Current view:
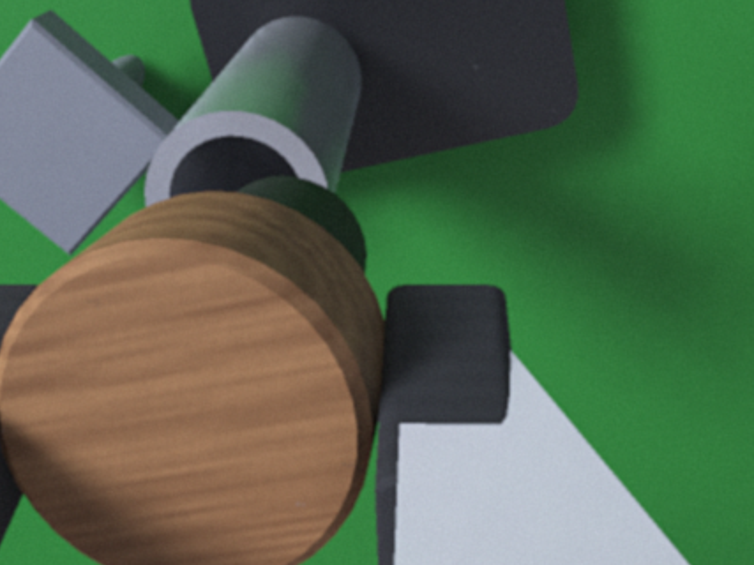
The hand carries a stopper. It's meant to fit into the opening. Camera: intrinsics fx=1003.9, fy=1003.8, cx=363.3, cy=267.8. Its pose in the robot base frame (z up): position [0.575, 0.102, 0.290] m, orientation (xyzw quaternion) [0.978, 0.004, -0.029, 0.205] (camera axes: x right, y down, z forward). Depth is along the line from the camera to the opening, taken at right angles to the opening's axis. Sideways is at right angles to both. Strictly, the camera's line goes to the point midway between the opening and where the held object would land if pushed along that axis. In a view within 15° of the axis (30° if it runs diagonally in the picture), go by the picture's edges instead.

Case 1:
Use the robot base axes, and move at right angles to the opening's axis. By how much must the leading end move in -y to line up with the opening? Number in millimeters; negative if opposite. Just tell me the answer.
7
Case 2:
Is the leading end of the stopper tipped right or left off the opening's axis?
right
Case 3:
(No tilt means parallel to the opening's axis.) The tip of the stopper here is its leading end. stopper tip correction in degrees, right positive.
-5
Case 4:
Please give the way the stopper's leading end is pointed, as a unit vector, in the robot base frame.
[0.05, -0.11, -0.99]
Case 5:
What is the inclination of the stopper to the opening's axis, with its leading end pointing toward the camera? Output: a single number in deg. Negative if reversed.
-5
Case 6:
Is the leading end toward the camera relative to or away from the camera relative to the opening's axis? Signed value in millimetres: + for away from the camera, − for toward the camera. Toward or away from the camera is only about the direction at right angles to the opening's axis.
-12
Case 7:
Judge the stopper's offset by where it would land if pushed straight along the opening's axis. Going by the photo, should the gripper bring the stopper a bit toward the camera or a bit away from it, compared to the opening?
A bit away from the camera, 12 mm.
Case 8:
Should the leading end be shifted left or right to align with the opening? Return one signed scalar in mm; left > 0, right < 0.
9
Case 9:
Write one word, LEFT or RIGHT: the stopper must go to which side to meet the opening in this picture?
LEFT
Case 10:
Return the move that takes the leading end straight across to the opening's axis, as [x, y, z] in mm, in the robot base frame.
[-13.1, -7.4, 0.0]
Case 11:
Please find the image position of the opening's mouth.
(236, 201)
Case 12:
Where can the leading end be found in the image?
(287, 254)
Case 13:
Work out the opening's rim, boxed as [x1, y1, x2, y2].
[169, 135, 304, 264]
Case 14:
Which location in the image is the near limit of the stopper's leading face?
(319, 184)
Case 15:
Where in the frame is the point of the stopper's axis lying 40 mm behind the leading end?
(196, 397)
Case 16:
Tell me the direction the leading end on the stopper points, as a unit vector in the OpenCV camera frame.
[0.11, -0.30, 0.95]
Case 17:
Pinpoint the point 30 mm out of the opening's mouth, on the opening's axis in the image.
(196, 281)
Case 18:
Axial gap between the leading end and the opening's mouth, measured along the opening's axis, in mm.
38 mm
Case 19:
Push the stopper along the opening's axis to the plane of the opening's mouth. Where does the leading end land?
(319, 156)
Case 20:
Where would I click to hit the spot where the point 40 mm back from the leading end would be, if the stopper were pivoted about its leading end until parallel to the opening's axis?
(224, 447)
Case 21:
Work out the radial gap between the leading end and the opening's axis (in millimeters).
15 mm
